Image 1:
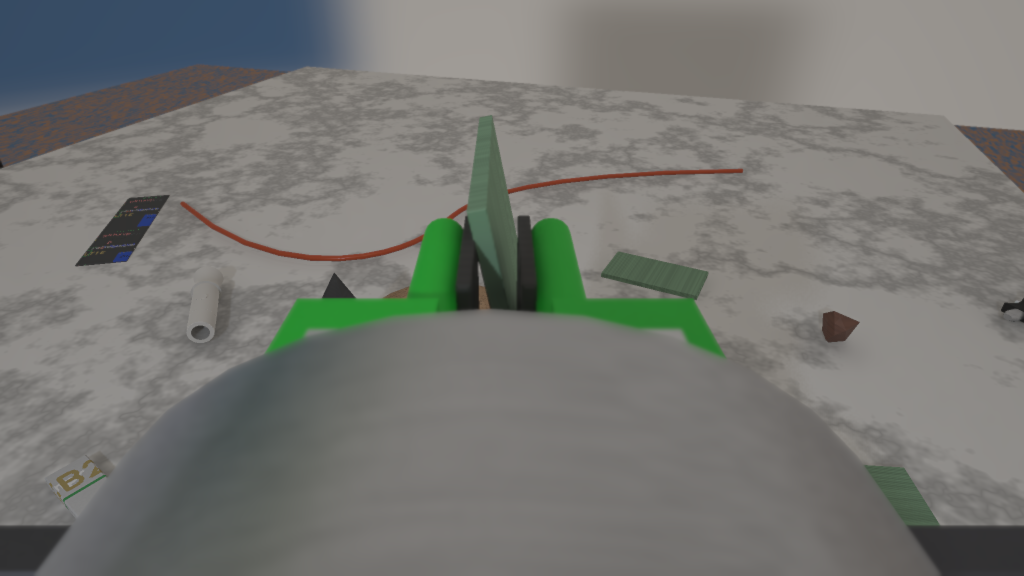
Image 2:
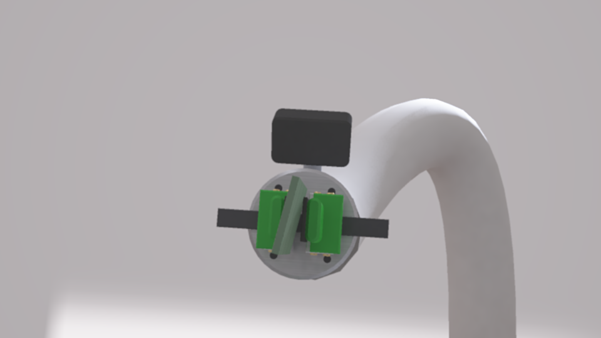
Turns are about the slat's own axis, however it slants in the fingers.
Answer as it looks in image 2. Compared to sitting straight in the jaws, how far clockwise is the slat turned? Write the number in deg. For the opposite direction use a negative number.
+11
